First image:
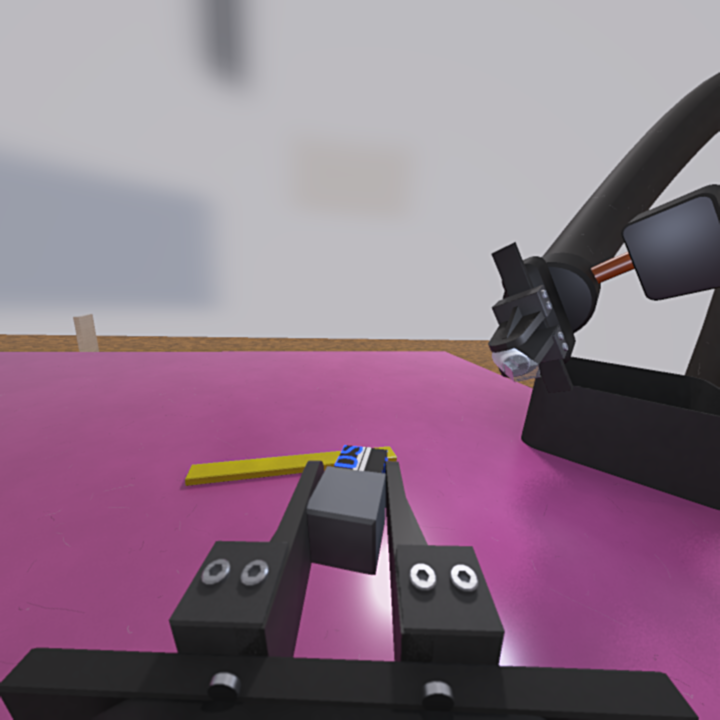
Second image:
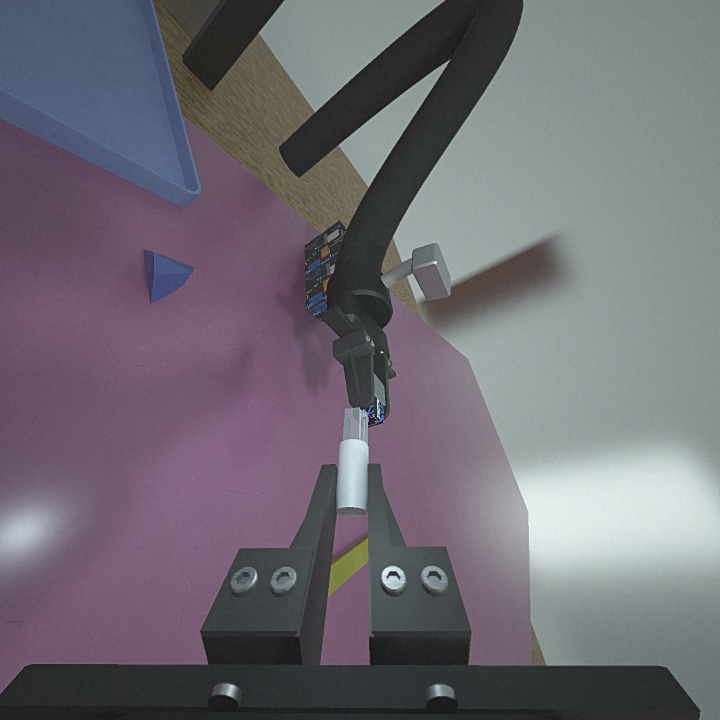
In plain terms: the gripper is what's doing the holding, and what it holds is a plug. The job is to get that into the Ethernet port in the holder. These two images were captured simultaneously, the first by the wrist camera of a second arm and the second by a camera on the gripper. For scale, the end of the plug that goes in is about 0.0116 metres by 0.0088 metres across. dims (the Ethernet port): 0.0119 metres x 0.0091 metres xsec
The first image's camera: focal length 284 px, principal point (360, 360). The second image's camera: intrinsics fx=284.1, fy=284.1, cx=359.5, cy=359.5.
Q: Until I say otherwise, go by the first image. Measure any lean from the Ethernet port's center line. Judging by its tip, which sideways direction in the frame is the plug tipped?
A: Right
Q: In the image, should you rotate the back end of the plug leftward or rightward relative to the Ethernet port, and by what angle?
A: Rightward, 2°
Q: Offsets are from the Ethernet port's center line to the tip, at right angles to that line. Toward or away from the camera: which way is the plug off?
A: Toward the camera
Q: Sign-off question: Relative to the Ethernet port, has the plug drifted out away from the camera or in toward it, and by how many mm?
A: In toward the camera, 13 mm
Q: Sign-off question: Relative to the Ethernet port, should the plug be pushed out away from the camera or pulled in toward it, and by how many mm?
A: Out away from the camera, 13 mm
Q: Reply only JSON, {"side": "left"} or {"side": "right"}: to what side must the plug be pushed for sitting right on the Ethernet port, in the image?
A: {"side": "left"}
